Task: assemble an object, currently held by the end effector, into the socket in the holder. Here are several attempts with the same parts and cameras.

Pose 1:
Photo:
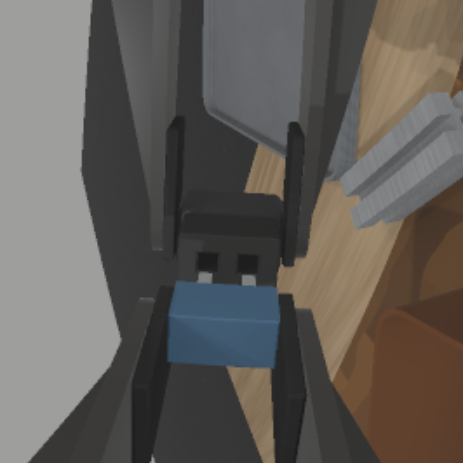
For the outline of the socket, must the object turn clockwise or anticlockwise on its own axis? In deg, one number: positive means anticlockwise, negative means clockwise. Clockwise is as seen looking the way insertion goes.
0
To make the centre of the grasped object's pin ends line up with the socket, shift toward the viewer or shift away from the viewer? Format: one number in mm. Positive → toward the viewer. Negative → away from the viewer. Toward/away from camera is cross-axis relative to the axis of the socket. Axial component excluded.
0.0
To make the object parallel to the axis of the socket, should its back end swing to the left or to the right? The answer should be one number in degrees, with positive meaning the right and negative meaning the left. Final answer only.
0
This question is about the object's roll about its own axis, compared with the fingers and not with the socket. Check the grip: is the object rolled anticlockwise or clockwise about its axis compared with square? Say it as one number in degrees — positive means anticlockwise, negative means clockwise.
0
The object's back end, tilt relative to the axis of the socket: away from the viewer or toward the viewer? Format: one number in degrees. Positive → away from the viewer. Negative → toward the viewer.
0
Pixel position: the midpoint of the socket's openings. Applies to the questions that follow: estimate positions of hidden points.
(227, 264)

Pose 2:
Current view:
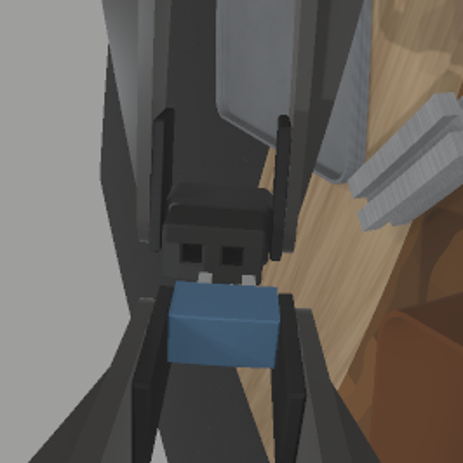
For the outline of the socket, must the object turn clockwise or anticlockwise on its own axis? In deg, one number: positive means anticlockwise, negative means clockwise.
0
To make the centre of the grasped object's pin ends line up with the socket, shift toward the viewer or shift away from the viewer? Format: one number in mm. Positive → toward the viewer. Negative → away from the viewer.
1.5
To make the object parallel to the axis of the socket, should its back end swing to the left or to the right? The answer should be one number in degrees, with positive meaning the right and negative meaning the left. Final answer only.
-2
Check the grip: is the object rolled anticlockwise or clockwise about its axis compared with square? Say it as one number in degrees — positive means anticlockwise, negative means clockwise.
0
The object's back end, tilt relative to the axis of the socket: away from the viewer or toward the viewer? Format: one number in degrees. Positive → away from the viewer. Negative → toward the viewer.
0
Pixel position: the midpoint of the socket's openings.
(212, 256)

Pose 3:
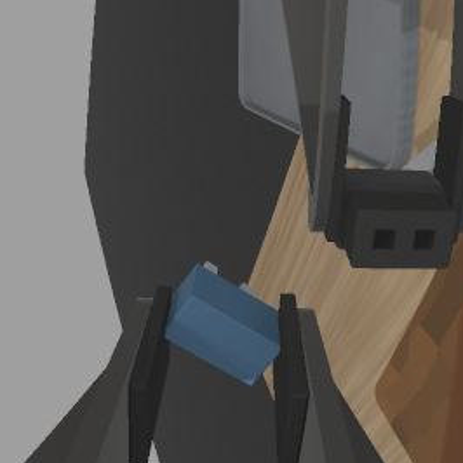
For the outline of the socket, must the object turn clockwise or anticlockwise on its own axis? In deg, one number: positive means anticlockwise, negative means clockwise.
30
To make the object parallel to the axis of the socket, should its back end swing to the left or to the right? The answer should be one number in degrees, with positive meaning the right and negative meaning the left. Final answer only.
0
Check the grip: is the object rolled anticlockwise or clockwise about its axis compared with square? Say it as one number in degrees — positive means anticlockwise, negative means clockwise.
-30
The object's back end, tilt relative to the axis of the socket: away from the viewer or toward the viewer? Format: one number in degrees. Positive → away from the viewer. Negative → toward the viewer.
0
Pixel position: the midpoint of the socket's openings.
(405, 241)

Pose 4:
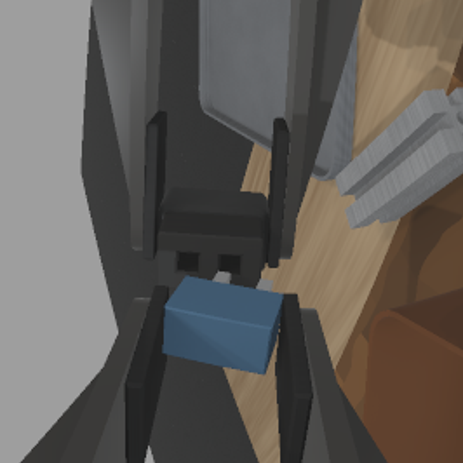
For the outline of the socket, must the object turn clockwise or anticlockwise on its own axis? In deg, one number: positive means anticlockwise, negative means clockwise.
2
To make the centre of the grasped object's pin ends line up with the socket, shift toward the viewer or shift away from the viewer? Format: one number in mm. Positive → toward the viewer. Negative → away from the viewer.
1.7
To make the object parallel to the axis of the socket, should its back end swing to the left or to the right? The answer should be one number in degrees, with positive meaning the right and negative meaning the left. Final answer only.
12
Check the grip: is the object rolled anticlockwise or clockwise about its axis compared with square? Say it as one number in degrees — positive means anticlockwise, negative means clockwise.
-2
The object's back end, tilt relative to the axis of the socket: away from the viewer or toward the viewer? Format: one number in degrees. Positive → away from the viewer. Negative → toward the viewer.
0
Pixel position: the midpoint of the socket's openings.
(209, 264)

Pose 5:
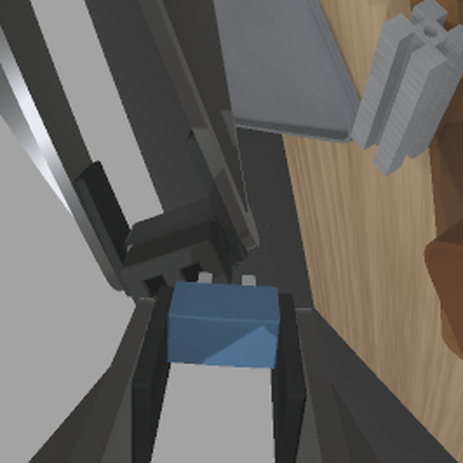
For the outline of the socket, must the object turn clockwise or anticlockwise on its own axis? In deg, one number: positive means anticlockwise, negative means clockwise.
25
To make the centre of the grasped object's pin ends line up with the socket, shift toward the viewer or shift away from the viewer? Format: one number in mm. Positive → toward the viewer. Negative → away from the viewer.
-5.4
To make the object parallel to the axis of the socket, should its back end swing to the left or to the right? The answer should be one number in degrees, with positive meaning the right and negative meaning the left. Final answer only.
0
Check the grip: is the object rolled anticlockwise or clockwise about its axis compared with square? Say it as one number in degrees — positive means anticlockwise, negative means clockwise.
0
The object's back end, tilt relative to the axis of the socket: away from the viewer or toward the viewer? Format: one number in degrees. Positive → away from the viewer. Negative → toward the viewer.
0
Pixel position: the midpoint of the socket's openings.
(175, 281)

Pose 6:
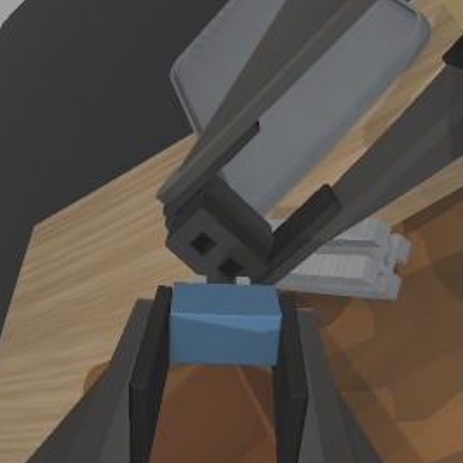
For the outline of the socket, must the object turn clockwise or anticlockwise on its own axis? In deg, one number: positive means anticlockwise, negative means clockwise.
-41
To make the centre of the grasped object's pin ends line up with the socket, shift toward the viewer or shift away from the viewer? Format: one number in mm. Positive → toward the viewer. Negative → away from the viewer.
-1.9
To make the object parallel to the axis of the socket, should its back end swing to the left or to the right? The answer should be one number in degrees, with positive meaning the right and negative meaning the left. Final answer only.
-3
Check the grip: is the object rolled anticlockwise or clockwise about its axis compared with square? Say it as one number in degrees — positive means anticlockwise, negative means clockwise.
0
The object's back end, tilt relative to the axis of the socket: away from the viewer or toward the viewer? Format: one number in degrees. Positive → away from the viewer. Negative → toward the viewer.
-3
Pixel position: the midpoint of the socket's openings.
(216, 257)

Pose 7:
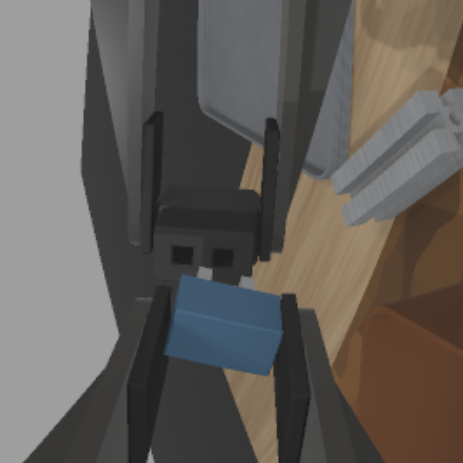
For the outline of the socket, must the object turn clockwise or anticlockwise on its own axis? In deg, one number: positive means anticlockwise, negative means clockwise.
11
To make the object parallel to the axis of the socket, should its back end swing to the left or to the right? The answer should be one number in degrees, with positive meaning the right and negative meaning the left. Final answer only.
-1
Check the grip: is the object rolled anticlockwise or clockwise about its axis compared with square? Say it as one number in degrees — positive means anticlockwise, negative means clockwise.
-11
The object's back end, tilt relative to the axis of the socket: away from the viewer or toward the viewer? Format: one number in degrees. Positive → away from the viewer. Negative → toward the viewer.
2
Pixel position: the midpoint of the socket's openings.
(202, 258)

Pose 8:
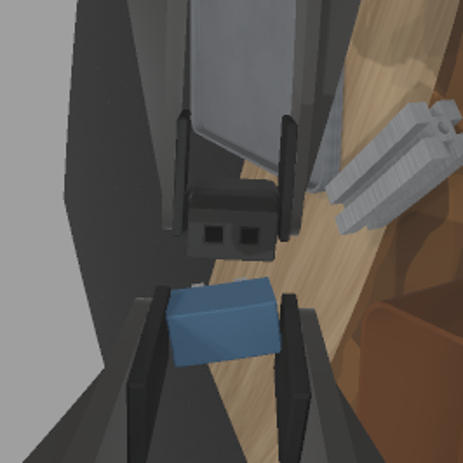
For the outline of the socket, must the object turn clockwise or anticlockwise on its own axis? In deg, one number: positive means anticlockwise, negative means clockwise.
-11
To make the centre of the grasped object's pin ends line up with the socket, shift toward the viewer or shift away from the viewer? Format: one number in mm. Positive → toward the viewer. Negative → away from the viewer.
1.5
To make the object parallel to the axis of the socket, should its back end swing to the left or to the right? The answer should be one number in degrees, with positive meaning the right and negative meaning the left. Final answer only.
-3
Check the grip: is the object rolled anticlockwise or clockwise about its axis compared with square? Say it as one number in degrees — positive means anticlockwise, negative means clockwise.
11
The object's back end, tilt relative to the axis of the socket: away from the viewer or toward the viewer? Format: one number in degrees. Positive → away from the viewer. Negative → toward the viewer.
-4
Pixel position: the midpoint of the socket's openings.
(232, 236)
